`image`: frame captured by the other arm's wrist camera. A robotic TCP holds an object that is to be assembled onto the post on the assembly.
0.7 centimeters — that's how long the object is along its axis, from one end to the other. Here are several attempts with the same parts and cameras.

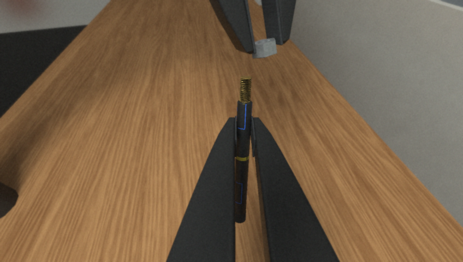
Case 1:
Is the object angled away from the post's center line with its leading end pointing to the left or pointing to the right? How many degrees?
14° right
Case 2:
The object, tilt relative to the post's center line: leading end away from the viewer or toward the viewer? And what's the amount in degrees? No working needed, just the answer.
6° away
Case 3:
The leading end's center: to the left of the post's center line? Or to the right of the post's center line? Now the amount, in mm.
10 mm right
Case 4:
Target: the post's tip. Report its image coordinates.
(245, 76)
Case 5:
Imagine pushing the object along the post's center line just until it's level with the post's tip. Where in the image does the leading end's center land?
(262, 85)

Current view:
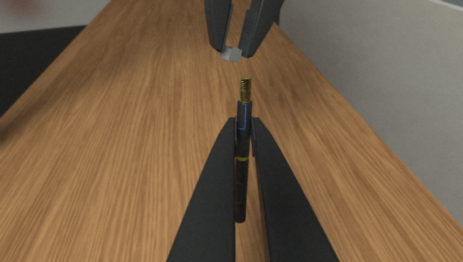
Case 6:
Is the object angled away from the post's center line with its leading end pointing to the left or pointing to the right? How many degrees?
12° left
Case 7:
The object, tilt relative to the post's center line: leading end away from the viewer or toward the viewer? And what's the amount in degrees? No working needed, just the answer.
2° away
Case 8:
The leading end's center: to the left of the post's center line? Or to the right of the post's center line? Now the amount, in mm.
11 mm left
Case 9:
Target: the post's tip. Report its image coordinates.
(245, 76)
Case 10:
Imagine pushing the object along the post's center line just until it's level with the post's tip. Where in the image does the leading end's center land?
(229, 77)

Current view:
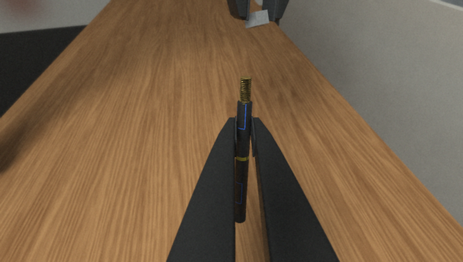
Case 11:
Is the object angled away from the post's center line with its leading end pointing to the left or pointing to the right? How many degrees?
13° right
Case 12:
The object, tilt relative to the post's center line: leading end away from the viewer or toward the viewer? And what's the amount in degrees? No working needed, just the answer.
2° toward
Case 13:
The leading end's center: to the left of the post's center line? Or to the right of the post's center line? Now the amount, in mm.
5 mm right
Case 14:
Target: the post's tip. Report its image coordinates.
(245, 76)
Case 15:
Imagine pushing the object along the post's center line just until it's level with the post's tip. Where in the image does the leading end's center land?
(254, 80)

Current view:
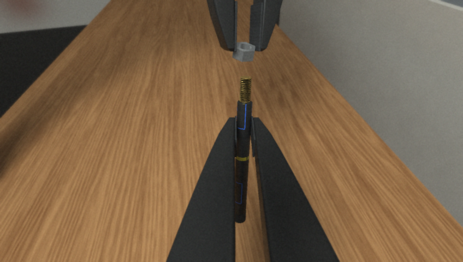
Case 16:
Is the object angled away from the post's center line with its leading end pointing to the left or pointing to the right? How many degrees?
7° left
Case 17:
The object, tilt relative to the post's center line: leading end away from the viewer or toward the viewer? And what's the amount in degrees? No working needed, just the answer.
18° away
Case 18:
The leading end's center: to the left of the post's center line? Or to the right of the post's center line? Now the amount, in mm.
2 mm left
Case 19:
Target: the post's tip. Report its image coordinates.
(245, 76)
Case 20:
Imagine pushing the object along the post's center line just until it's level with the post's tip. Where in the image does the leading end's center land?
(242, 77)

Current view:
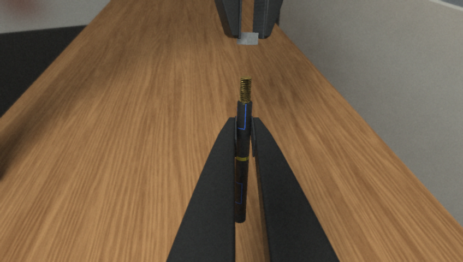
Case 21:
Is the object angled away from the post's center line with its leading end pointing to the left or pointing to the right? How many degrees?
0°
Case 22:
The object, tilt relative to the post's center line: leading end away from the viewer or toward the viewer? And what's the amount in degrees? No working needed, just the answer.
0°
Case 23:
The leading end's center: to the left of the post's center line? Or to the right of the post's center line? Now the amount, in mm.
0 mm
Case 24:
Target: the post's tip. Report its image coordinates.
(245, 76)
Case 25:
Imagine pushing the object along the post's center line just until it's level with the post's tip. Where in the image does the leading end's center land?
(245, 76)

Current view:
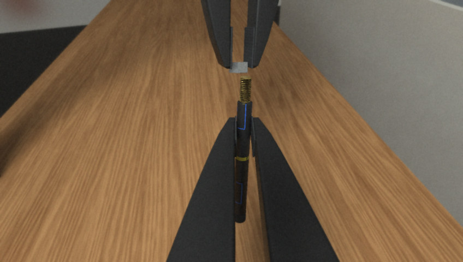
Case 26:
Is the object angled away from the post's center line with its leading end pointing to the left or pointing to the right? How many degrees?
2° right
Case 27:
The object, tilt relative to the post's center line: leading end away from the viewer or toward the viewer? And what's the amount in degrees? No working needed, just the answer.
5° toward
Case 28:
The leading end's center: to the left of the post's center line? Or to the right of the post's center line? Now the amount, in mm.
5 mm left
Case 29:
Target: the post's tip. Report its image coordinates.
(245, 76)
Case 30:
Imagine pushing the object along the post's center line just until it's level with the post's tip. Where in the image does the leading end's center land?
(238, 73)

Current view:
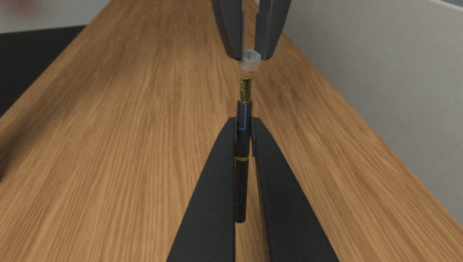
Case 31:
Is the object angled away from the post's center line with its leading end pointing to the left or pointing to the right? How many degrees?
9° left
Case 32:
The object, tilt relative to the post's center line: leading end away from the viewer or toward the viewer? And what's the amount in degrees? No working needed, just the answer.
28° away
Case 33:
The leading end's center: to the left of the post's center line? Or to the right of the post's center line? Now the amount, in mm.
1 mm right
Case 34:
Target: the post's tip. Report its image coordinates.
(245, 76)
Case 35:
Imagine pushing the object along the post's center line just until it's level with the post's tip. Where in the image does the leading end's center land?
(247, 77)

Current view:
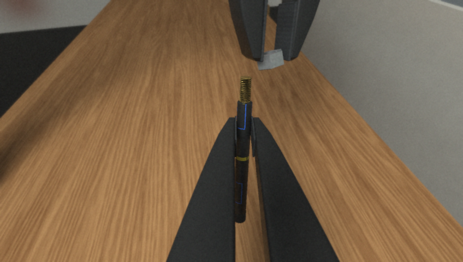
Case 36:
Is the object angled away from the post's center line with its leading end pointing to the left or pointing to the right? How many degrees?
15° right
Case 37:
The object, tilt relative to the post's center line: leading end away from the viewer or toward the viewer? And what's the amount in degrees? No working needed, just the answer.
3° away
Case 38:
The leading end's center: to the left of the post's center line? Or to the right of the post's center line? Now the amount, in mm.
14 mm right
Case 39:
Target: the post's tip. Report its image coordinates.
(245, 76)
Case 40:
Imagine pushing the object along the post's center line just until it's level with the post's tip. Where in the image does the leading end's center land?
(269, 88)
